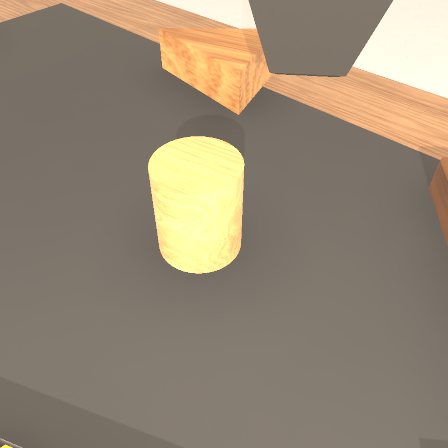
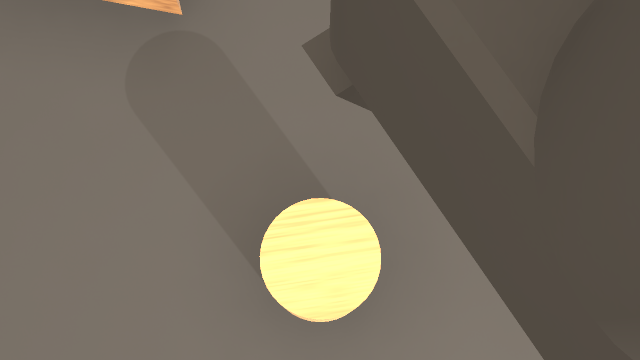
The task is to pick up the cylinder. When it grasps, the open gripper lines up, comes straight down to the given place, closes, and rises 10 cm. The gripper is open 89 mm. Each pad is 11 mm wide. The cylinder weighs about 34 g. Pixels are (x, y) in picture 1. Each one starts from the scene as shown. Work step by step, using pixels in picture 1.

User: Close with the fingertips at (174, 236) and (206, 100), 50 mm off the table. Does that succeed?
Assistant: Way in: clear.
Between the pads: nothing. They close 4 mm short of it.
Answer: No

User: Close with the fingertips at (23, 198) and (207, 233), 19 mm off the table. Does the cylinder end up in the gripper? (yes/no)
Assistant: Way in: a finger hits the cylinder at (202, 194).
Answer: no

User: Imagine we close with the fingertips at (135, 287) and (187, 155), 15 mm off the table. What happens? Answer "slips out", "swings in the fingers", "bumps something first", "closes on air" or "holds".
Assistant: Way in: clear.
The fingers overlap it by 31 mm from their tips.
Width at the pads: 37 mm
Once gripped, the pads press on it about 5° from head-on.
Weight: about 34 g
Center of mass: (198, 205), 16 mm horizontally from the middle of where it's gripped
The pads can hold that.
Answer: holds
